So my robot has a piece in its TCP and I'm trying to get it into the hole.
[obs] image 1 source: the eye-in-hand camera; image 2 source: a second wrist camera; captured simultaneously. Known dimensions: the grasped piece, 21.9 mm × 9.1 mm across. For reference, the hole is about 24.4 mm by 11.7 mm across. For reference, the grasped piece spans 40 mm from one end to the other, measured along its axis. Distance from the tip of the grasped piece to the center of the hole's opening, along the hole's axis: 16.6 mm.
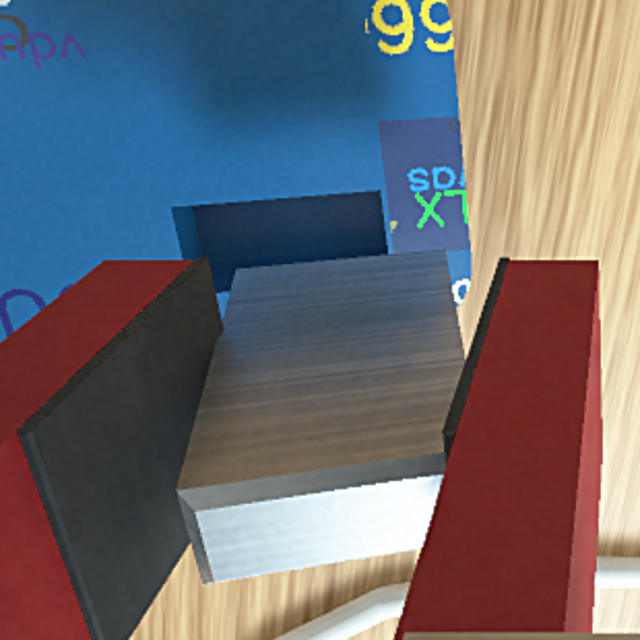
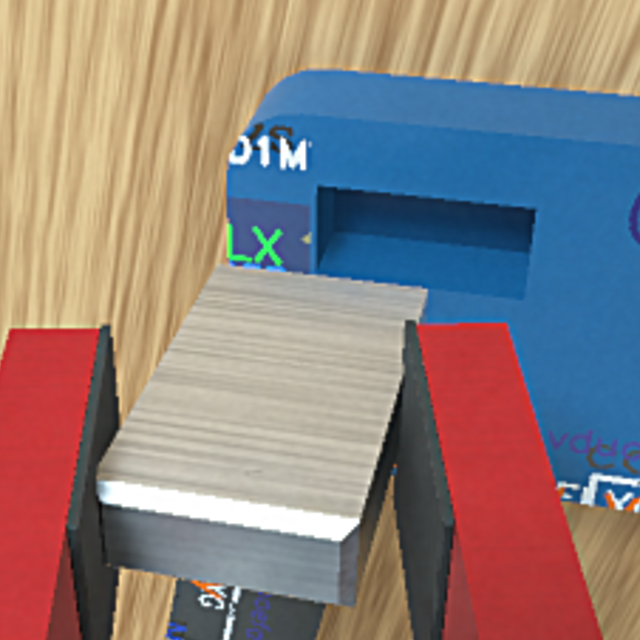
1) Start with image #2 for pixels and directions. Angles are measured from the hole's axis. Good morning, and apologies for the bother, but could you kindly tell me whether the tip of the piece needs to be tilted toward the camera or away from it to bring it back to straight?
Toward
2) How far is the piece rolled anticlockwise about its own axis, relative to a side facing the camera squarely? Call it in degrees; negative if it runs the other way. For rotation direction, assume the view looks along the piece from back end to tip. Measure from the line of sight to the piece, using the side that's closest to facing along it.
+18.3
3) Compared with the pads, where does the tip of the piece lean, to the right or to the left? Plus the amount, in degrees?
14.6° right
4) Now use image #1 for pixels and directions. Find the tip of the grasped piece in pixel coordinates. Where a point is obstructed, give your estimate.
(349, 291)
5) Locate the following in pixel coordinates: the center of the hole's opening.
(285, 242)
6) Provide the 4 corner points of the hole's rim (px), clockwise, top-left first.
(170, 207), (380, 190), (391, 275), (190, 295)
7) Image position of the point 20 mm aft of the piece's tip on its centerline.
(346, 386)
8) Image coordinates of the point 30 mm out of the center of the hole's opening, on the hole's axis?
(261, 353)
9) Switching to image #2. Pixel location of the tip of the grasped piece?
(322, 309)
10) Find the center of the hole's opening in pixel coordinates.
(421, 243)
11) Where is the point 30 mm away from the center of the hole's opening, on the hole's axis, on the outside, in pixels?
(374, 396)
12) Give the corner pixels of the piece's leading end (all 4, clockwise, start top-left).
(232, 270), (417, 292), (412, 348), (233, 325)
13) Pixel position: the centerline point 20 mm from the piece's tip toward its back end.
(277, 415)
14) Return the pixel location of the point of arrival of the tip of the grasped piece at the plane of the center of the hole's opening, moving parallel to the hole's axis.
(352, 233)
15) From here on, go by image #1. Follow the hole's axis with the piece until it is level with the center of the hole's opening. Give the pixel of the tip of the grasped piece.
(351, 239)
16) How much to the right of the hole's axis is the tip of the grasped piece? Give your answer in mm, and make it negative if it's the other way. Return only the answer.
+7.7
